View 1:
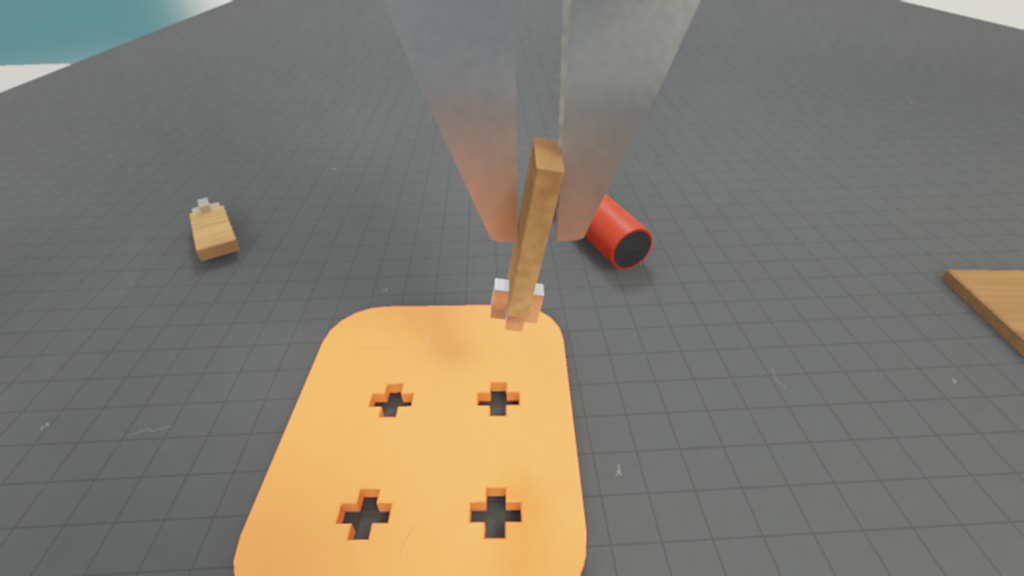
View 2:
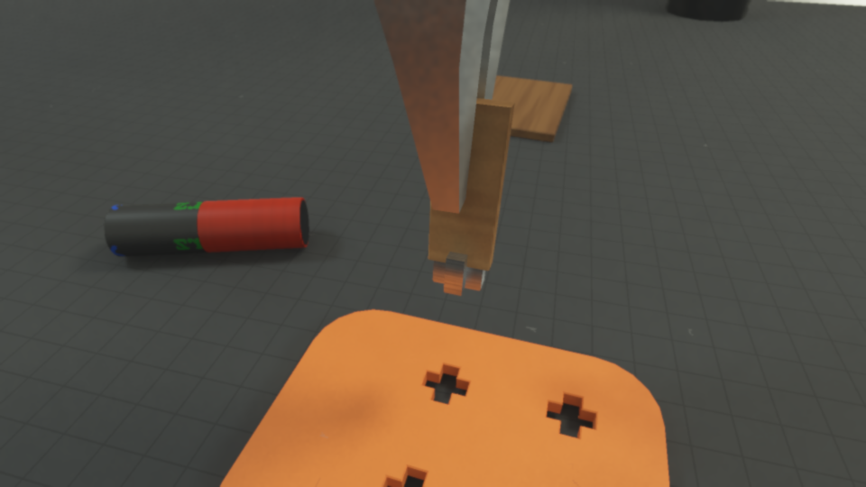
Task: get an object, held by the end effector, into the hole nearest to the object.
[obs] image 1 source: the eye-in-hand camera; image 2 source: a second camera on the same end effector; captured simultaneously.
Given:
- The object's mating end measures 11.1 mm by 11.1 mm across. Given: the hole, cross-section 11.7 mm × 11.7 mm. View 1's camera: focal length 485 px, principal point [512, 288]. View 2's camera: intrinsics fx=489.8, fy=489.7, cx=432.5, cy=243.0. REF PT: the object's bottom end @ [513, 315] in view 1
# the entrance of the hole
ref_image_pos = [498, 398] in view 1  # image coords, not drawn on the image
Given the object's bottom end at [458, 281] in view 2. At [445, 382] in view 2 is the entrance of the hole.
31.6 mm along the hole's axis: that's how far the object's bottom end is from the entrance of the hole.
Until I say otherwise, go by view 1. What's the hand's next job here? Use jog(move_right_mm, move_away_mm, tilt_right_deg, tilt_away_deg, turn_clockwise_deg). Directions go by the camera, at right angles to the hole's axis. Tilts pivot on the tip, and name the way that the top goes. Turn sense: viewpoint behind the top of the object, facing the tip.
jog(-4.6, 1.2, -10, 0, 0)
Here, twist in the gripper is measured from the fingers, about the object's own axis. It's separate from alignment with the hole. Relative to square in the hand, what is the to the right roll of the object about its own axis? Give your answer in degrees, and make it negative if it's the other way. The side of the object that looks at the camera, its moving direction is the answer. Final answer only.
0
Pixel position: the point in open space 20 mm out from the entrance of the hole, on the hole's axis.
[495, 347]
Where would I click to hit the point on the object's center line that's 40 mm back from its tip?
[547, 155]
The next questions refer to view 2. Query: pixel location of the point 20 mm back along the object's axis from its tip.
[465, 200]
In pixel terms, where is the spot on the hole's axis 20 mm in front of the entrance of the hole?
[447, 330]
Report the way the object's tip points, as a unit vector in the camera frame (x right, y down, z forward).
[-0.05, 0.88, 0.47]
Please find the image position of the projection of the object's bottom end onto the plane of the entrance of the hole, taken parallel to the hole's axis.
[454, 369]
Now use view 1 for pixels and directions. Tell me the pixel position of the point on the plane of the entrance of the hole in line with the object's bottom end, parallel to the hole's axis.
[514, 400]
